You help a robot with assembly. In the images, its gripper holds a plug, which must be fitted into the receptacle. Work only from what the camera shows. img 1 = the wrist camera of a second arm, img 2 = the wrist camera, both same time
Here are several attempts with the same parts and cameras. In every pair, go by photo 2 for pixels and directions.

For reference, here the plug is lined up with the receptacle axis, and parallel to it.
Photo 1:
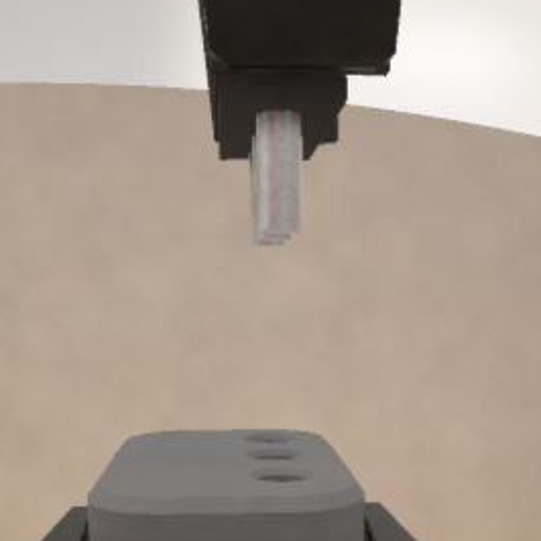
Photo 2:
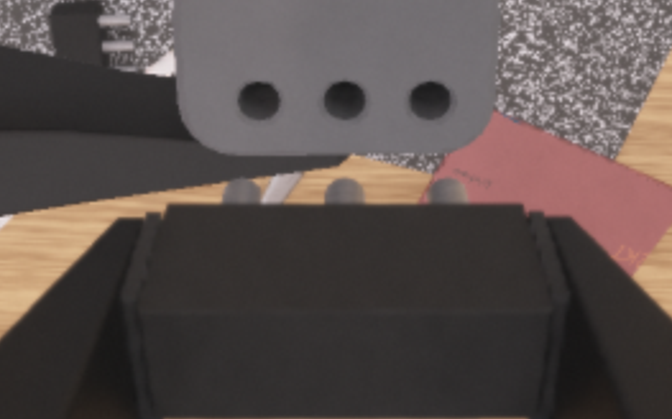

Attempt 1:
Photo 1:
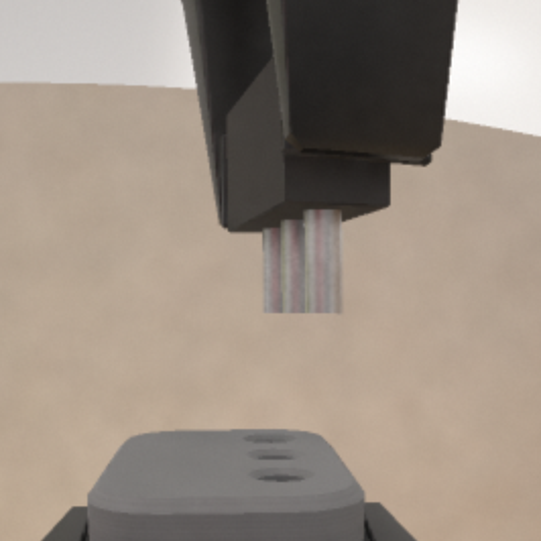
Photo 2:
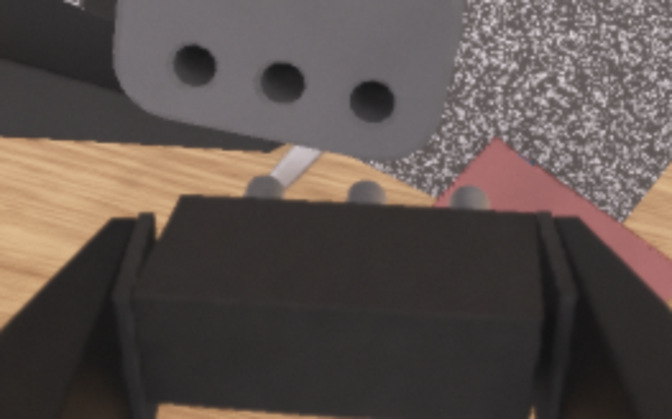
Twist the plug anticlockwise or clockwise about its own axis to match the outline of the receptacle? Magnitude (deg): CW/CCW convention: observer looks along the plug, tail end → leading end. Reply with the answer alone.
10° clockwise

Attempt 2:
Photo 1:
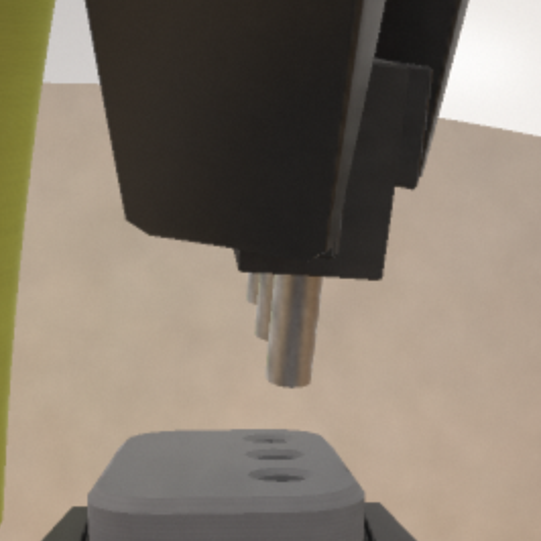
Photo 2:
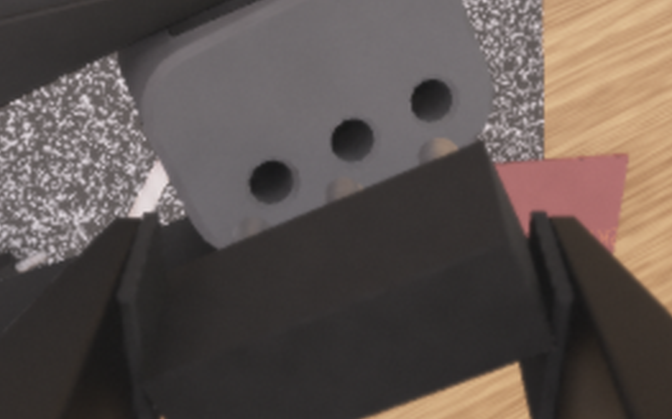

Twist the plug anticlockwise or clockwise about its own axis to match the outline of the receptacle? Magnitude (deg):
4° clockwise

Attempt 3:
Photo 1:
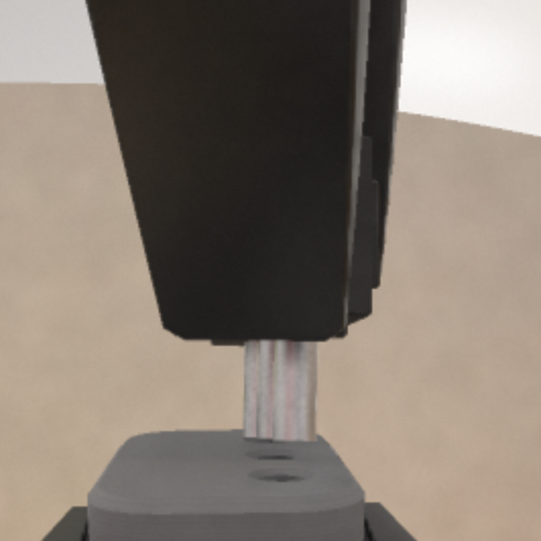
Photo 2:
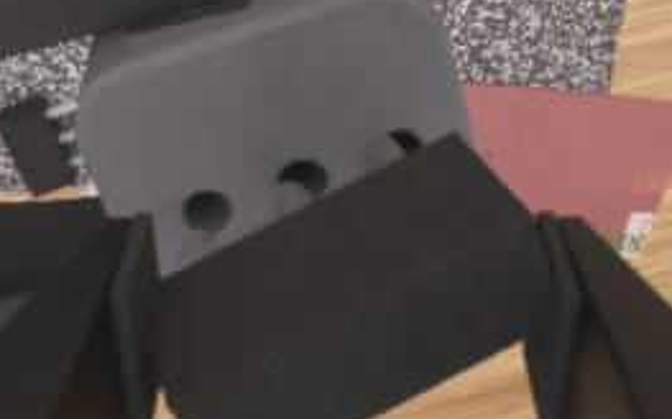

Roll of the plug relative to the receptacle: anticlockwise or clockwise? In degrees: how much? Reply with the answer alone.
6° anticlockwise

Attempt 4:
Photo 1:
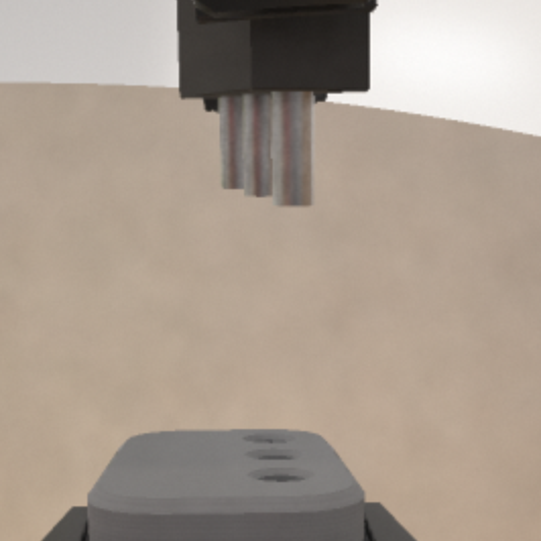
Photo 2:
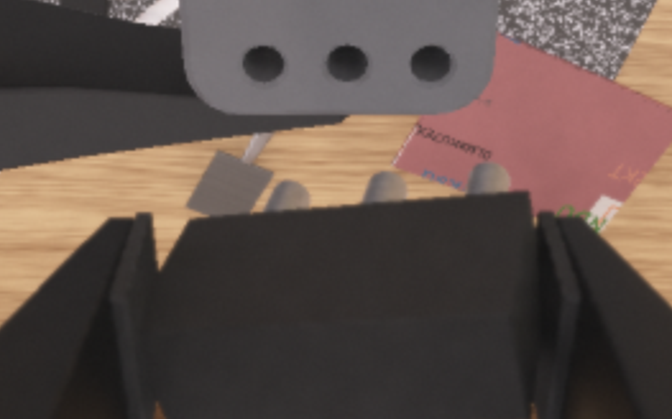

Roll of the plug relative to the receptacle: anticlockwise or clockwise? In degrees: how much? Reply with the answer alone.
14° anticlockwise
